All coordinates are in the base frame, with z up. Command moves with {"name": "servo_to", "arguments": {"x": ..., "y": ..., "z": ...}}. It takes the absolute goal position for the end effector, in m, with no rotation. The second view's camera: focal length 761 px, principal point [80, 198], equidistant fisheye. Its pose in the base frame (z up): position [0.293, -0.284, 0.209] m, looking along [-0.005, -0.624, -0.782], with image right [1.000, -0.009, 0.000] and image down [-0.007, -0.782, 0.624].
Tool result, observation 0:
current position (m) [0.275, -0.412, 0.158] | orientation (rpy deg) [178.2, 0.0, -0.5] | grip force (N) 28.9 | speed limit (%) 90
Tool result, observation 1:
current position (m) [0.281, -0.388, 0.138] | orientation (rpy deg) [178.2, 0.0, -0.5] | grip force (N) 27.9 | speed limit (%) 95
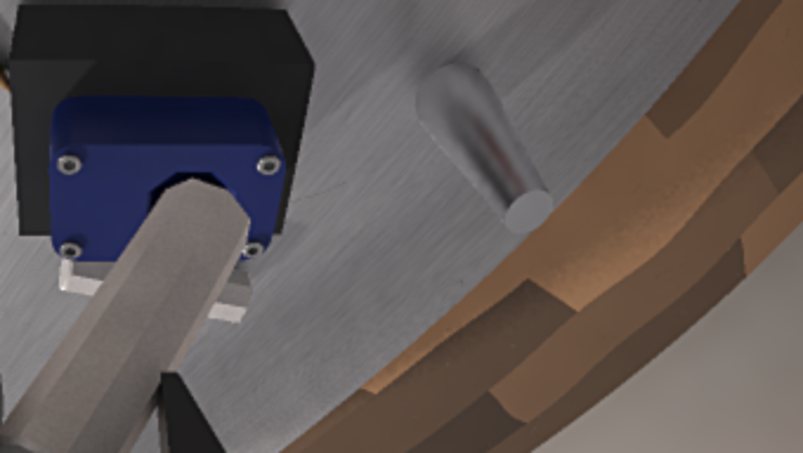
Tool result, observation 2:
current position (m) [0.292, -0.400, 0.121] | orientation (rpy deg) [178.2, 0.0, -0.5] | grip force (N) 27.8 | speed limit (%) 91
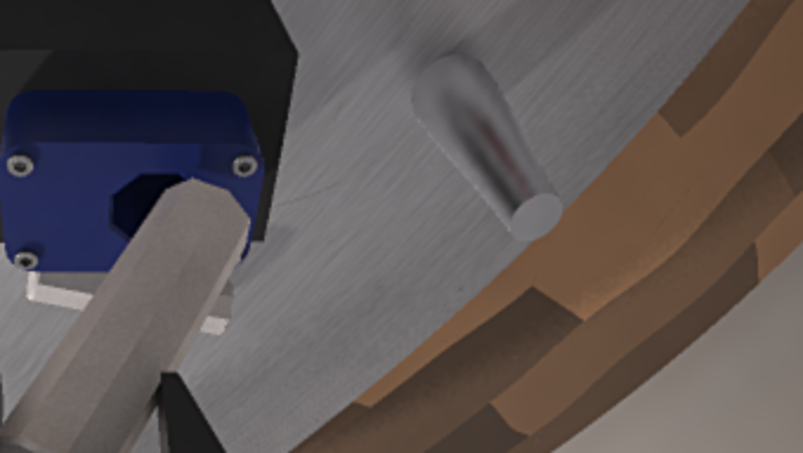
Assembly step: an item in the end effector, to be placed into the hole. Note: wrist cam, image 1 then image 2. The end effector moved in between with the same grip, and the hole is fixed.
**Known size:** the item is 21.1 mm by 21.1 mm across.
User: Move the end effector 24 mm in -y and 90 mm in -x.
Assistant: {"name": "servo_to", "arguments": {"x": 0.202, "y": -0.424, "z": 0.121}}
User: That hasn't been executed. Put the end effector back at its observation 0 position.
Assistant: {"name": "servo_to", "arguments": {"x": 0.275, "y": -0.412, "z": 0.158}}
